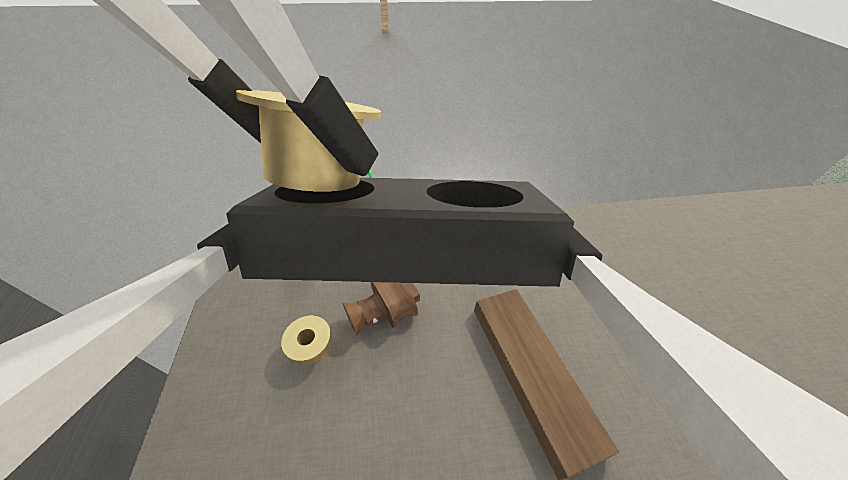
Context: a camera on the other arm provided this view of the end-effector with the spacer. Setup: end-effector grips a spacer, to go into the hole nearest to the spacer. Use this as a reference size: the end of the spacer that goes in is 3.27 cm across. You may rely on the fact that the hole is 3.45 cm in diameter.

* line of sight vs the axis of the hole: 75 deg
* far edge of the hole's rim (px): (324, 178)
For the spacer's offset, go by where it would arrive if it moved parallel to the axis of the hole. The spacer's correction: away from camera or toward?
Toward the camera.
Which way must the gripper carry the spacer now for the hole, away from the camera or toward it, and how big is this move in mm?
Toward the camera, 3.7 mm.
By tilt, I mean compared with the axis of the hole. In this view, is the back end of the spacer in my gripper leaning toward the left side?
No
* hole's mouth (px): (326, 189)
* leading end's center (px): (313, 177)
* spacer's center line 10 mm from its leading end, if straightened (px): (309, 148)
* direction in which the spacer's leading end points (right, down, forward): [-0.15, 0.90, 0.42]
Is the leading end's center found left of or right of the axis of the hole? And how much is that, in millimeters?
left, 4.0 mm
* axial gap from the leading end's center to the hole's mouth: 3.7 mm
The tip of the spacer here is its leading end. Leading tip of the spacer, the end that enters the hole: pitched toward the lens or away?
Away
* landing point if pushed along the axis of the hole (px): (314, 187)
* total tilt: 7 deg
